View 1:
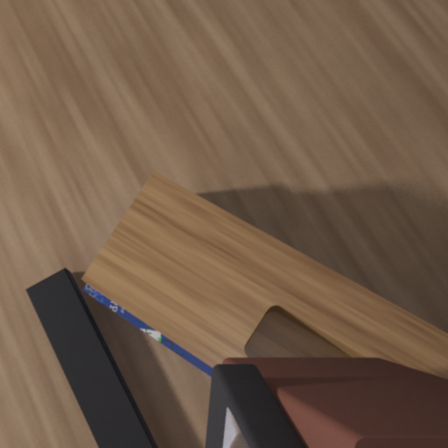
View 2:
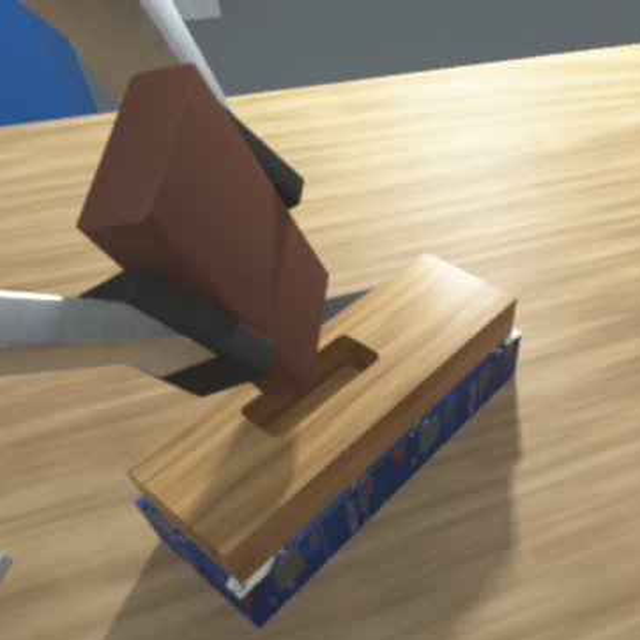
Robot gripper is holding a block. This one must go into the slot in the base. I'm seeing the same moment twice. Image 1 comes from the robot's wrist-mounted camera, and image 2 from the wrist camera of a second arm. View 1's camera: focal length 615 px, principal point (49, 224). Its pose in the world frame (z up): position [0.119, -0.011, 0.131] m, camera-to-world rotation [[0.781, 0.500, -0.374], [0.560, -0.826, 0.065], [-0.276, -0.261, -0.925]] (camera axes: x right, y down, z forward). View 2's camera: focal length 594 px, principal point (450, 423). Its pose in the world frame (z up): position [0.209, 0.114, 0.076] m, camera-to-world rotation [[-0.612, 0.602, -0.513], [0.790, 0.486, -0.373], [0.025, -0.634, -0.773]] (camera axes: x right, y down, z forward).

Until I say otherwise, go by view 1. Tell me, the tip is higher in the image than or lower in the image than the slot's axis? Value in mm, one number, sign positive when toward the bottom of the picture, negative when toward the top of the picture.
4
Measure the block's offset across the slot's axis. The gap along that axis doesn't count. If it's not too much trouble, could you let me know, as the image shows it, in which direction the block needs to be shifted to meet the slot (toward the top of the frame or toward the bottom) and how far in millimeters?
Toward the top of the frame, 4 mm
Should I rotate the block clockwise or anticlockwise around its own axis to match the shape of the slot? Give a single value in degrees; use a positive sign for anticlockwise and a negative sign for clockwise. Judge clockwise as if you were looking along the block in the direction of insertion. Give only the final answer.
-34
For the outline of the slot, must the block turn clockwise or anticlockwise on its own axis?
clockwise
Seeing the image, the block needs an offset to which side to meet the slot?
The right
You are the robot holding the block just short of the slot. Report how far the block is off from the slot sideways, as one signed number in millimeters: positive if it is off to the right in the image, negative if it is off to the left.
-8 mm
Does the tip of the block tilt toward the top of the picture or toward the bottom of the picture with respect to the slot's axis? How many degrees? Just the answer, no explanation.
13 degrees up
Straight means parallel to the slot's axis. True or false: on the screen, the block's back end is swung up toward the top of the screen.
False
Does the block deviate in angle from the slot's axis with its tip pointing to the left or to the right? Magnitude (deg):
16 degrees left
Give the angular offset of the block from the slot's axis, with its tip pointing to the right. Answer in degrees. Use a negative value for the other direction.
-16
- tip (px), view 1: (303, 387)
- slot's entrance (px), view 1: (329, 371)
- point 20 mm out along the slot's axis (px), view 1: (341, 368)
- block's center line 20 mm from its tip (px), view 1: (340, 407)
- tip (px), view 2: (296, 331)
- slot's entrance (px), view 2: (313, 382)
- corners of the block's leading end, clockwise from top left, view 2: (283, 276), (329, 271), (311, 393), (261, 396)
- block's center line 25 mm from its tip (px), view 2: (253, 278)
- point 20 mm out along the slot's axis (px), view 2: (301, 332)
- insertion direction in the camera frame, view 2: [-0.02, 0.63, 0.77]
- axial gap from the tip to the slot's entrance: 13 mm
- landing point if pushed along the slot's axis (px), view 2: (304, 362)
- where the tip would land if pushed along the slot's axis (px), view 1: (298, 388)
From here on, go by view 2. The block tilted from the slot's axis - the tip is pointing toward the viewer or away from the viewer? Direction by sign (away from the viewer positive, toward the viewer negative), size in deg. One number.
11
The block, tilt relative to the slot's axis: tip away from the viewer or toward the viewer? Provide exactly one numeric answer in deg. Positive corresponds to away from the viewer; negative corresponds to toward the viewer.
11
